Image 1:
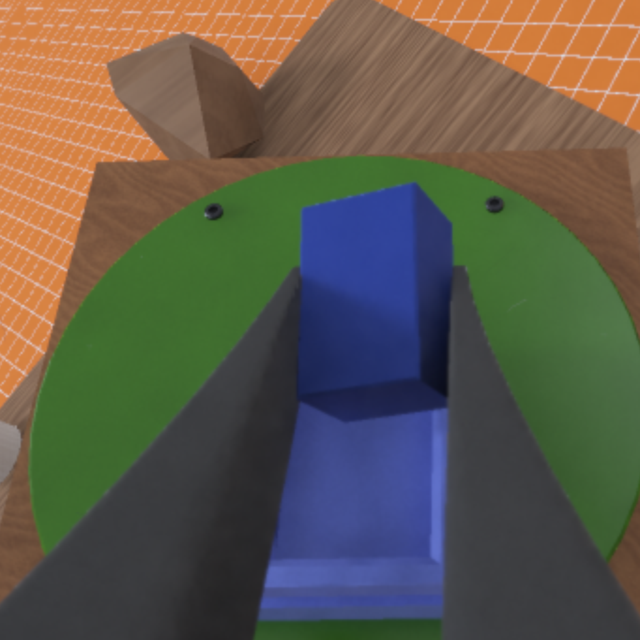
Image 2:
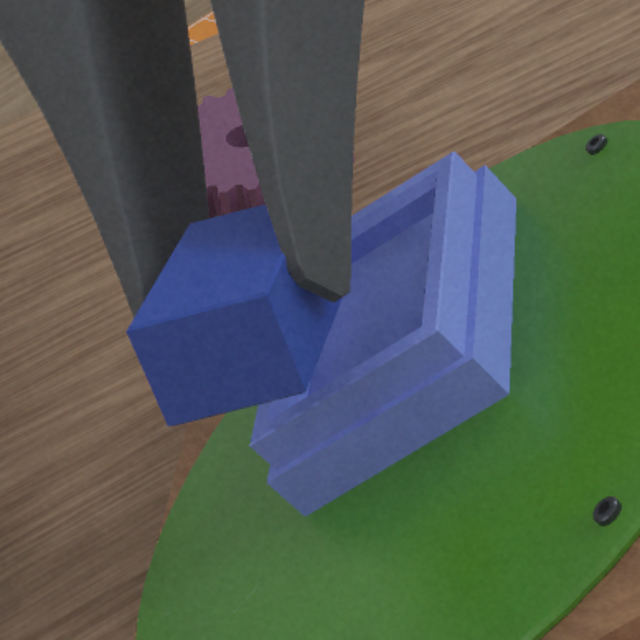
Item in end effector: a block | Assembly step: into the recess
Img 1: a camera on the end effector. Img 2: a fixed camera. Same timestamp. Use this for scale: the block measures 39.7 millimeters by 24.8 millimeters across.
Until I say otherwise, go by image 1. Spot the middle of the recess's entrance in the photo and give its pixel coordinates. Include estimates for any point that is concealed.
(355, 443)

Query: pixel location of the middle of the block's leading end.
(400, 322)

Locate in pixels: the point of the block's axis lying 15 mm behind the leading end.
(367, 296)

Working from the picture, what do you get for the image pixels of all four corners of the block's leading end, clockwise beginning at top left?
(349, 248), (450, 227), (457, 404), (348, 420)

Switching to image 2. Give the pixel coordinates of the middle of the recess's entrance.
(356, 289)

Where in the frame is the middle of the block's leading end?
(264, 352)

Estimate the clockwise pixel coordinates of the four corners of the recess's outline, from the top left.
(306, 257), (429, 180), (413, 324), (277, 408)

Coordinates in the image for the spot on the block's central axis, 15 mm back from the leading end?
(234, 280)

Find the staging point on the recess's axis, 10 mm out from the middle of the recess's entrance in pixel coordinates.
(322, 255)

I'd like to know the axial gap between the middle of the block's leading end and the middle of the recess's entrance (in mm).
10.8

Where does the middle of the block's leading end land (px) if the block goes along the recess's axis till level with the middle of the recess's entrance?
(304, 388)

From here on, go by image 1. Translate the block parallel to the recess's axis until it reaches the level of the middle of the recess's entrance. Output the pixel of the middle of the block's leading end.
(405, 347)

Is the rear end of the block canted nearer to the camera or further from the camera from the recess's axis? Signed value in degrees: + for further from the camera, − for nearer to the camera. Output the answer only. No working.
-5

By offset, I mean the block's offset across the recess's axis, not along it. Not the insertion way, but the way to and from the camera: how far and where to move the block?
18.7 mm closer to the camera

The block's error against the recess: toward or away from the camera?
Away

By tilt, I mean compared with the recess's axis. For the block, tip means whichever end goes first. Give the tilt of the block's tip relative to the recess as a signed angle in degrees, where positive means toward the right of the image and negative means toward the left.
+21°

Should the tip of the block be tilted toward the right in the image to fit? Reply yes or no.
no

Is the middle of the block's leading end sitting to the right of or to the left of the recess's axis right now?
right
